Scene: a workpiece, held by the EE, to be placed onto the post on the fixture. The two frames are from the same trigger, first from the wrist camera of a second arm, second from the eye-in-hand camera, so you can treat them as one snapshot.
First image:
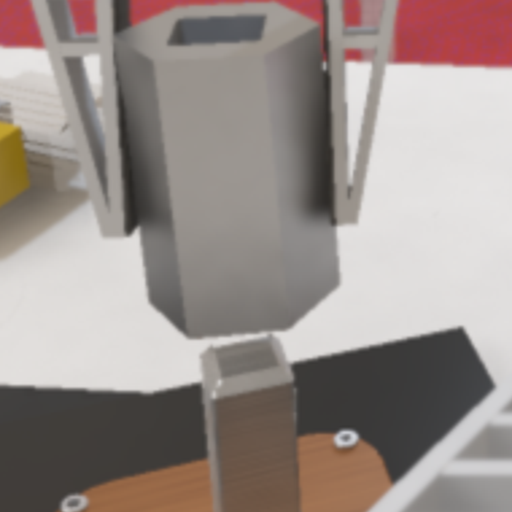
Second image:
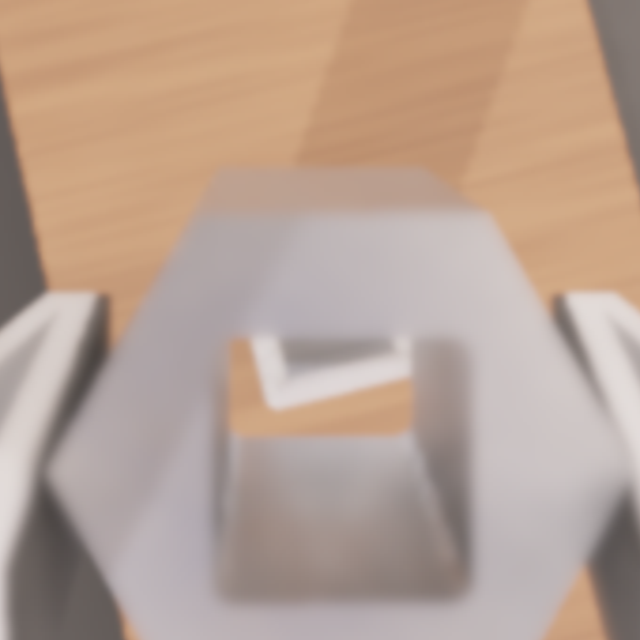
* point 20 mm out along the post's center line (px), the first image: [238, 250]
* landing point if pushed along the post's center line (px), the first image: [249, 348]
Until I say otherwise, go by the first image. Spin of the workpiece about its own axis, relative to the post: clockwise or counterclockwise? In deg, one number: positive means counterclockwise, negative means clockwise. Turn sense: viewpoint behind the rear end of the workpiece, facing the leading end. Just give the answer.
-13.9
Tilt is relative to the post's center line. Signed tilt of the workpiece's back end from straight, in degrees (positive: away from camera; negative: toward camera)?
+5.6°
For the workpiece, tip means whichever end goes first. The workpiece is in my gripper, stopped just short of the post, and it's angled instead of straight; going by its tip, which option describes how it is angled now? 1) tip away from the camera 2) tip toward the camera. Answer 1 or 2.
2
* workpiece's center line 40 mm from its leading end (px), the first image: [221, 57]
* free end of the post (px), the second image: [328, 310]
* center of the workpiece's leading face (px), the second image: [320, 344]
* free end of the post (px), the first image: [245, 356]
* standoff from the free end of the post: 10.3 mm
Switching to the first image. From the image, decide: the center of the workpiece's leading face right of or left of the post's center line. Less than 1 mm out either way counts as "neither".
neither
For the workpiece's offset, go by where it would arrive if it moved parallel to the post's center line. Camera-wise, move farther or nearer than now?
Nearer
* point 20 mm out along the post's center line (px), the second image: [325, 319]
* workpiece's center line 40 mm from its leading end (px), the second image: [339, 453]
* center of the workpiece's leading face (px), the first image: [246, 295]
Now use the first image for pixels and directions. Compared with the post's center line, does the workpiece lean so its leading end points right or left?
right
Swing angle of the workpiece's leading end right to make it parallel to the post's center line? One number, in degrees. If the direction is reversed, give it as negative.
-1.7
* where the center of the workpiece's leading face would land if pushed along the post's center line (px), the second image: [322, 337]
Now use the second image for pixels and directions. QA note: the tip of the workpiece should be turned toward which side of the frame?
Right
